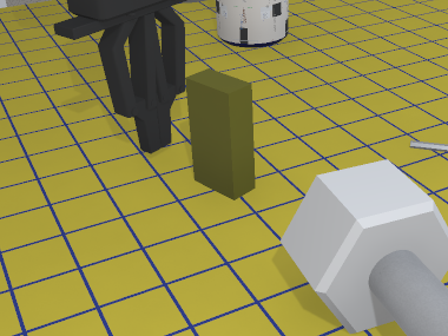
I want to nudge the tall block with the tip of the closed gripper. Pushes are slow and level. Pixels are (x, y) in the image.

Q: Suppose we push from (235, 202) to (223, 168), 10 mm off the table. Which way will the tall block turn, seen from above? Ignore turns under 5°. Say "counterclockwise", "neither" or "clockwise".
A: counterclockwise
